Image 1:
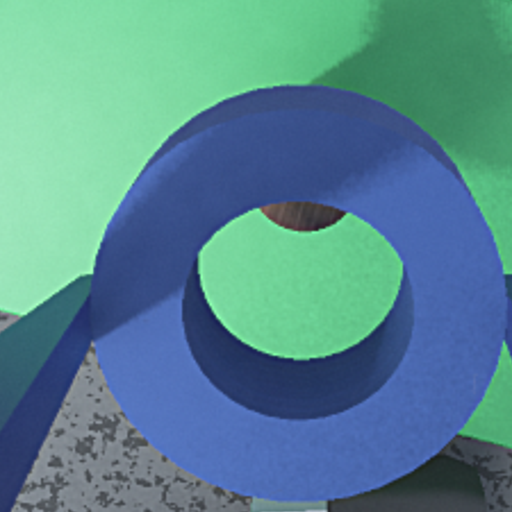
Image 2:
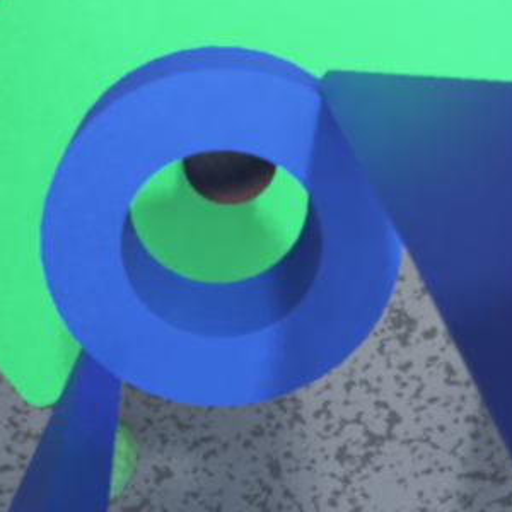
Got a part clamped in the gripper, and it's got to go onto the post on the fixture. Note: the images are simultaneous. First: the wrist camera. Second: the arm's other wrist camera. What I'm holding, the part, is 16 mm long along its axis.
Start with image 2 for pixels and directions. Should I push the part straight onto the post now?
Yes. It's lined up and straight, so guide it straight on.
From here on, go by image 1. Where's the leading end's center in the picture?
(300, 263)
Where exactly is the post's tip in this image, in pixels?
(305, 178)
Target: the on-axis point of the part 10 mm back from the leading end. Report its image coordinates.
(299, 292)
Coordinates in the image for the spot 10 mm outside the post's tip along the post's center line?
(304, 196)
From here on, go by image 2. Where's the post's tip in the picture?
(230, 160)
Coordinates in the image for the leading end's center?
(218, 201)
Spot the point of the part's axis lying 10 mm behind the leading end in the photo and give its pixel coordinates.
(220, 227)
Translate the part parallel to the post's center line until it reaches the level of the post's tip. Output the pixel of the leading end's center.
(214, 146)
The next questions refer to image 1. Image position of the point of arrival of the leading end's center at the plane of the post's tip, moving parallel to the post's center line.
(303, 202)
